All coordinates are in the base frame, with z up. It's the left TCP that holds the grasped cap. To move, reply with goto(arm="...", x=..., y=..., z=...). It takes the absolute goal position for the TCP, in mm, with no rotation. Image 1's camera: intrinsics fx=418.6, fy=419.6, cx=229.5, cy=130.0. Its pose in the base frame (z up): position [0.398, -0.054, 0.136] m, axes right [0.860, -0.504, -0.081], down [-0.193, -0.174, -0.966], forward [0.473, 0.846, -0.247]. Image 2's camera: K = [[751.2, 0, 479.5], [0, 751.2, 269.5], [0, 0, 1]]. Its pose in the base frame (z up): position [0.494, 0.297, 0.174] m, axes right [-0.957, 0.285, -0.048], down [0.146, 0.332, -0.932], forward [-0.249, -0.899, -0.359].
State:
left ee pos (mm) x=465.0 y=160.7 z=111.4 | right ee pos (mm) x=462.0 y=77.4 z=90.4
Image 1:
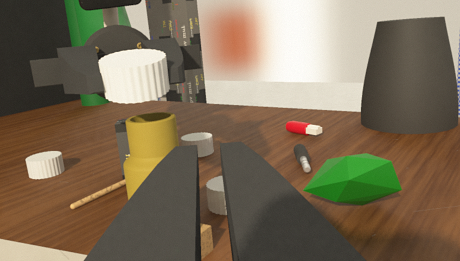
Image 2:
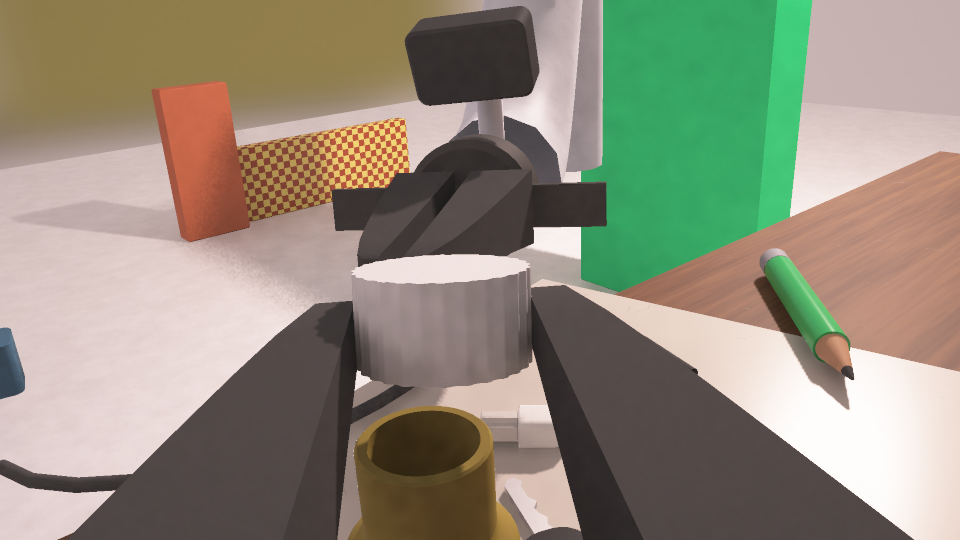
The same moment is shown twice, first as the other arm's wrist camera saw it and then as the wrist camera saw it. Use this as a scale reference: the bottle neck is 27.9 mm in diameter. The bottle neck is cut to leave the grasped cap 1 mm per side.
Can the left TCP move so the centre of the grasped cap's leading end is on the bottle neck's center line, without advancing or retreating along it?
goto(arm="left", x=471.1, y=163.0, z=111.4)

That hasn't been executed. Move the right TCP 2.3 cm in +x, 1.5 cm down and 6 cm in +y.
goto(arm="right", x=485.0, y=137.4, z=75.4)
